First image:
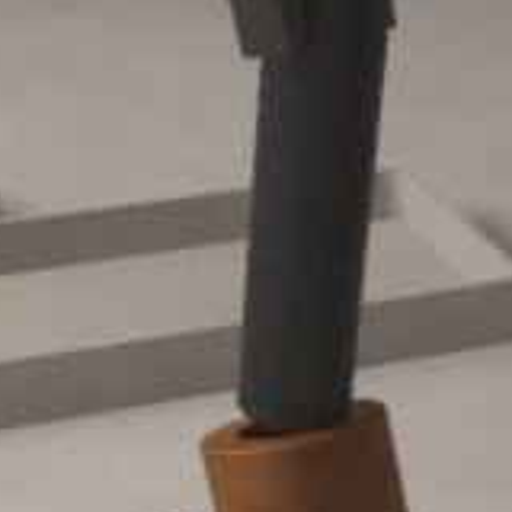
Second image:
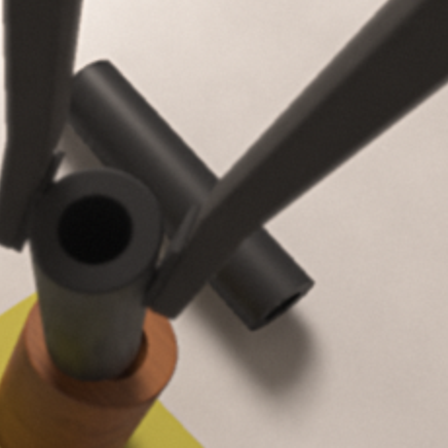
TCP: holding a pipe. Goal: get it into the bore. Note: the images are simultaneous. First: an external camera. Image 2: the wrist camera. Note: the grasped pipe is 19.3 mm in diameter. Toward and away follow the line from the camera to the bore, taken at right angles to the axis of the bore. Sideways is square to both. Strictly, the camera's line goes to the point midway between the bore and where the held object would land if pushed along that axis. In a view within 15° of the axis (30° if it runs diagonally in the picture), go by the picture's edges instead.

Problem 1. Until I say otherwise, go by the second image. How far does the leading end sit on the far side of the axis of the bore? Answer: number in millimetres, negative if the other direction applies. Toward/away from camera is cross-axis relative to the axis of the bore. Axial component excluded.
-2.8
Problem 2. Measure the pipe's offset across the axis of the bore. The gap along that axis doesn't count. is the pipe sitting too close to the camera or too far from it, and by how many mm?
too close to the camera, 2.8 mm
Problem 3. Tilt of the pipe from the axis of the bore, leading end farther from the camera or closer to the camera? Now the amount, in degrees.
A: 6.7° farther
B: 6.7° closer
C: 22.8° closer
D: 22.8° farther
D
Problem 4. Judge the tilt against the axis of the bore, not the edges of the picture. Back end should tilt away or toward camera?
away
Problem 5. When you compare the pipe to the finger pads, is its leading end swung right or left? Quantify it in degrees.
5.8° right
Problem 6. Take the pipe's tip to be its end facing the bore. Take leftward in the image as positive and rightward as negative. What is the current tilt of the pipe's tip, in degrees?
-4.6°
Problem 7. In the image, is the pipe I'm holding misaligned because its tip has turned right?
Yes
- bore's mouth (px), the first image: (293, 423)
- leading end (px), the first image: (294, 404)
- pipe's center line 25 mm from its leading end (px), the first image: (305, 270)
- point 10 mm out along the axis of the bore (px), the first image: (280, 367)
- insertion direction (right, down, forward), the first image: [0.17, 0.95, 0.26]
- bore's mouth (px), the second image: (101, 340)
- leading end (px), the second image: (91, 336)
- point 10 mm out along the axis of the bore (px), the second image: (114, 317)
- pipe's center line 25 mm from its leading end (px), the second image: (92, 311)
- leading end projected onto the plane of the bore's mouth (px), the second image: (86, 345)
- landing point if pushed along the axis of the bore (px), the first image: (299, 426)
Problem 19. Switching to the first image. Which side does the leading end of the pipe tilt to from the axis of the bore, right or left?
left
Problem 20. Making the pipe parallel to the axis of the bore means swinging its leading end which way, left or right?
right
